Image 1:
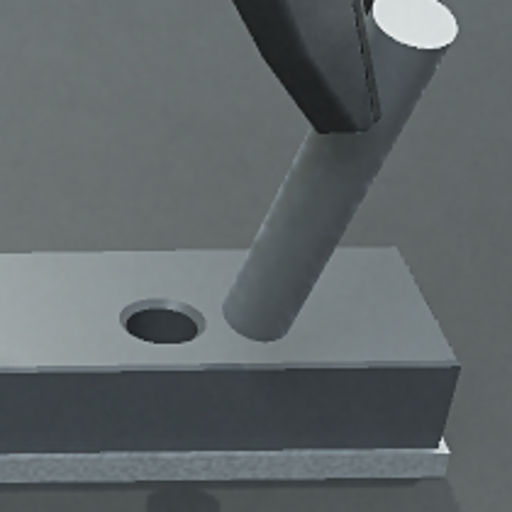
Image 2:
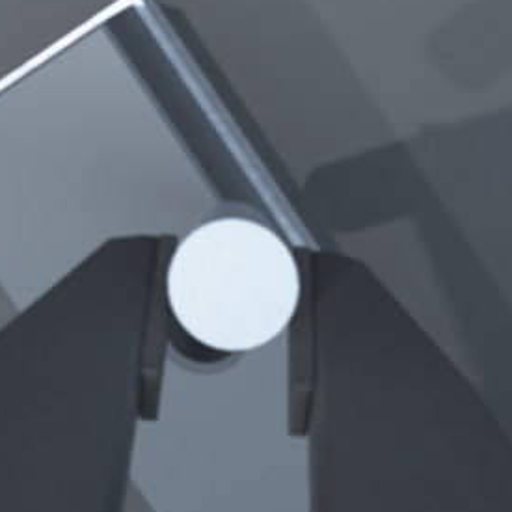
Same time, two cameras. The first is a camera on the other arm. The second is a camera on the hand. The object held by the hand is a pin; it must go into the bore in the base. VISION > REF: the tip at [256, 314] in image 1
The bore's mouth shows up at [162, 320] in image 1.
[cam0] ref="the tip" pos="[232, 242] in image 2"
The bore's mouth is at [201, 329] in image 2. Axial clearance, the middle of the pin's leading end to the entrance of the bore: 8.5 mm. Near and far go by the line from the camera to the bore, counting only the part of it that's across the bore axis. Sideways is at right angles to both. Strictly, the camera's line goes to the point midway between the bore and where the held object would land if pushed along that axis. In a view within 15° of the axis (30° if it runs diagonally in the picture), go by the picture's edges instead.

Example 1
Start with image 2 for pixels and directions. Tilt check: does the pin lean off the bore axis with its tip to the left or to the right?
Left
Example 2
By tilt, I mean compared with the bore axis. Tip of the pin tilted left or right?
Left
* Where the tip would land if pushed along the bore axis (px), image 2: [245, 217]
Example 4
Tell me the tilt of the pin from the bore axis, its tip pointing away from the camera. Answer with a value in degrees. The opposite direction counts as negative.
19
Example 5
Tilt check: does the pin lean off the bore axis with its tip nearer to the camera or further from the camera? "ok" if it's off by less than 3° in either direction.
Further
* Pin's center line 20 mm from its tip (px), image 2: [232, 256]
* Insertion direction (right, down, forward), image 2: [0.26, -0.20, 0.95]
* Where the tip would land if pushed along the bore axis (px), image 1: [246, 370]
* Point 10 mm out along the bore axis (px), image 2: [183, 366]
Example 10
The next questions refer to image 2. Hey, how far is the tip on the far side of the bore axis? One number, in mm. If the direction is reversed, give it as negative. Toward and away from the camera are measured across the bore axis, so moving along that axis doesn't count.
-15
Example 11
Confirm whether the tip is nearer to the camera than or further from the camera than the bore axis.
Nearer
